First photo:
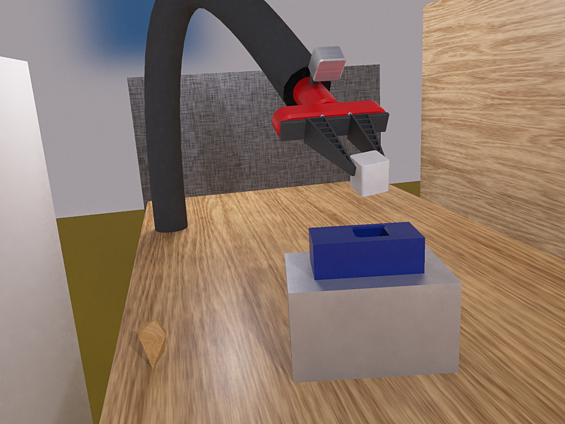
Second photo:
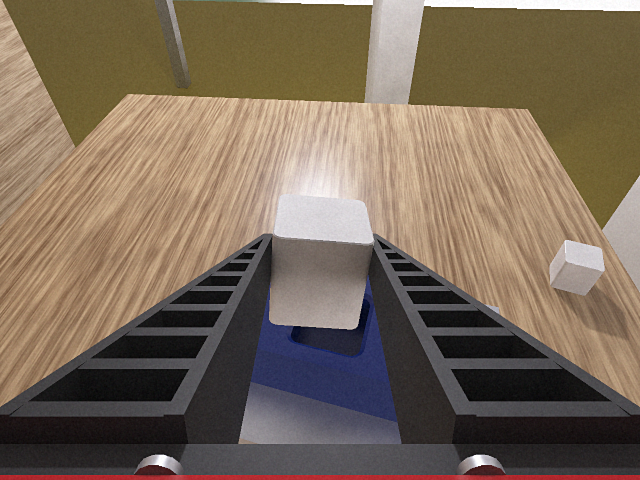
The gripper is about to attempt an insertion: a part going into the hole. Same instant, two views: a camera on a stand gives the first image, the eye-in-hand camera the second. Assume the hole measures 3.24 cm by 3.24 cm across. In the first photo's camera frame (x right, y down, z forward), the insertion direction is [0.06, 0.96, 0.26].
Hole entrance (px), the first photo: (371, 231)
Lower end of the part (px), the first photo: (369, 188)
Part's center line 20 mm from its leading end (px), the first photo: (369, 170)
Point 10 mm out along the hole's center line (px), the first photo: (371, 221)
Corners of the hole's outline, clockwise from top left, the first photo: (352, 227), (383, 225), (390, 234), (358, 236)
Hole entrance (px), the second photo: (331, 317)
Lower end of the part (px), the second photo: (313, 298)
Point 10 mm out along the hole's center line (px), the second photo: (332, 304)
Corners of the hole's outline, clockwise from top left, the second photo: (308, 283), (371, 297), (358, 355), (288, 338)
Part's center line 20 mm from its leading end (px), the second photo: (319, 253)
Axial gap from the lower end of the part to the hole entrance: 40 mm
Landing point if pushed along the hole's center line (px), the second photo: (314, 353)
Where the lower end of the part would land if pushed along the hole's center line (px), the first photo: (369, 225)
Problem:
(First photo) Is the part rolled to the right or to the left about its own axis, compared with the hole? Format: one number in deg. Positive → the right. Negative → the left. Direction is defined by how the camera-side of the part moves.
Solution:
+15.7
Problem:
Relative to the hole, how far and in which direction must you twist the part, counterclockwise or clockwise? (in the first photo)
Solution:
Twist it 15.7° clockwise.
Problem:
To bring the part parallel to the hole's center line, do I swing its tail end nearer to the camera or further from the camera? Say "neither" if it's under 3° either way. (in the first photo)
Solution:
Further
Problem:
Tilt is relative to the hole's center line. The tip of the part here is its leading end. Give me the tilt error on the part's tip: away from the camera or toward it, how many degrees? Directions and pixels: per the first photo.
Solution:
Away from the camera, 14.8°
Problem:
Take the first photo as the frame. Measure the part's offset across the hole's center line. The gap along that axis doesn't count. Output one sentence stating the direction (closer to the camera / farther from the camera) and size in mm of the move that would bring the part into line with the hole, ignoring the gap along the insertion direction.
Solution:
Move it 21 mm closer to the camera.
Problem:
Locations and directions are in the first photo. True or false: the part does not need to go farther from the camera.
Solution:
True
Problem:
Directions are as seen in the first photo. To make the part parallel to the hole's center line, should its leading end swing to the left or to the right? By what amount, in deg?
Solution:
1.1° right
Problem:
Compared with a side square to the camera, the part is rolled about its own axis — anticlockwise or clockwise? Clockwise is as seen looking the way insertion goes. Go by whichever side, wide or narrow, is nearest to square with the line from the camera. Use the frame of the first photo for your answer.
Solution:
Anticlockwise
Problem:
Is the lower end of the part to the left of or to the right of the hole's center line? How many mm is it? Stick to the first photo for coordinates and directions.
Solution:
2 mm left
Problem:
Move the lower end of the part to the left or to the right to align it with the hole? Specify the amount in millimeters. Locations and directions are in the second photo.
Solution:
8 mm right
